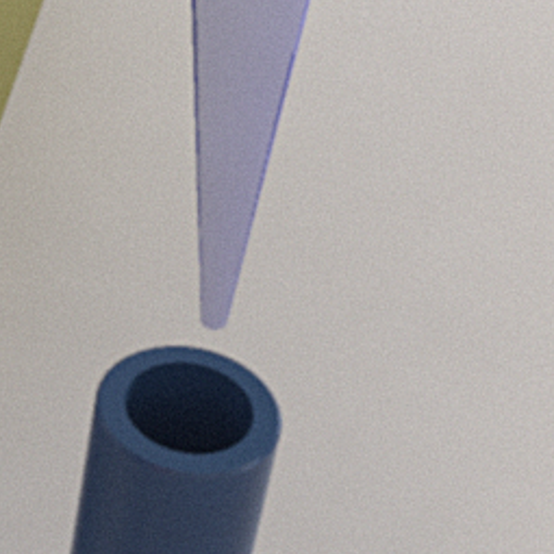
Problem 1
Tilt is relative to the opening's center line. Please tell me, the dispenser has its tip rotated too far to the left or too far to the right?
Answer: Too far to the right.
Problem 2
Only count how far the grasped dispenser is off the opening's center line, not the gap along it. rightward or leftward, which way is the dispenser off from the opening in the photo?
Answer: rightward
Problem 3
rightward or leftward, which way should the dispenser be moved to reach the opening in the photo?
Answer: leftward
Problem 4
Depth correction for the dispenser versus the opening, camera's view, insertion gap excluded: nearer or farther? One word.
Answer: farther
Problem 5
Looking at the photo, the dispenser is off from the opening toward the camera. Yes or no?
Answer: Yes
